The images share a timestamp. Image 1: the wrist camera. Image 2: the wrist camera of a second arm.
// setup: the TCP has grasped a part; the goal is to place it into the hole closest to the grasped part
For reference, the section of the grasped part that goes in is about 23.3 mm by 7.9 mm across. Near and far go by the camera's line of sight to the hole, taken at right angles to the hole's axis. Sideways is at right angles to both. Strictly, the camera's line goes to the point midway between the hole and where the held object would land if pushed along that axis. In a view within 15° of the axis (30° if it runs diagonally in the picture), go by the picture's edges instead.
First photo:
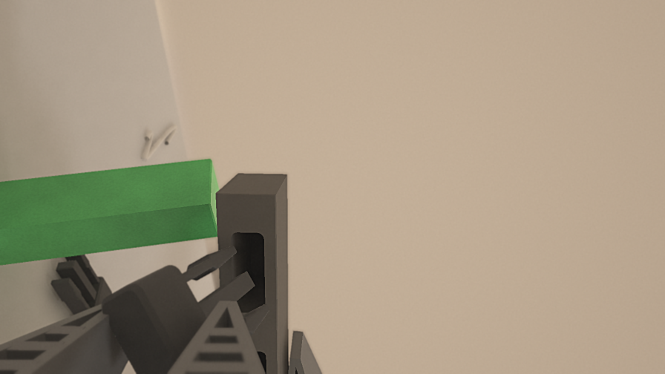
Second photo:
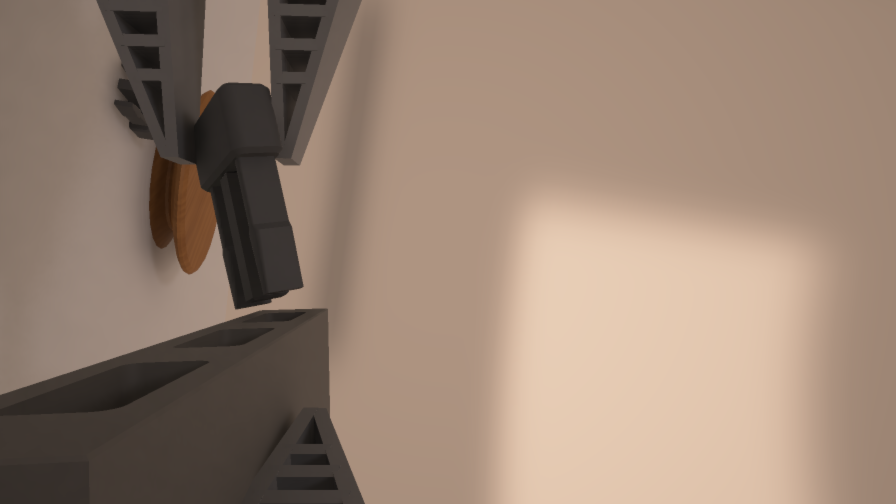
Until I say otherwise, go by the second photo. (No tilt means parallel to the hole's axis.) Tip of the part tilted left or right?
Right
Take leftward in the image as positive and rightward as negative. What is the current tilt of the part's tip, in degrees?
-11°
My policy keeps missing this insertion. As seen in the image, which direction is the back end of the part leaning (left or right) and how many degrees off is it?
Left, 11 degrees
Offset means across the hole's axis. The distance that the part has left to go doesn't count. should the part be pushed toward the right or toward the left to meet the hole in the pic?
toward the right
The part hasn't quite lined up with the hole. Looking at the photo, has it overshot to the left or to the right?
It has overshot to the left.
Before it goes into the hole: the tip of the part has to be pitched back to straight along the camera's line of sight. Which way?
Away from the lens
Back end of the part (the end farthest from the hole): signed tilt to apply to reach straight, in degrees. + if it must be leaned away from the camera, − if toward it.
-8°
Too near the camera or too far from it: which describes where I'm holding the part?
Too near the camera.
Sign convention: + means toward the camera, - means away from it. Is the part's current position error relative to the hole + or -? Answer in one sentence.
The error is +.
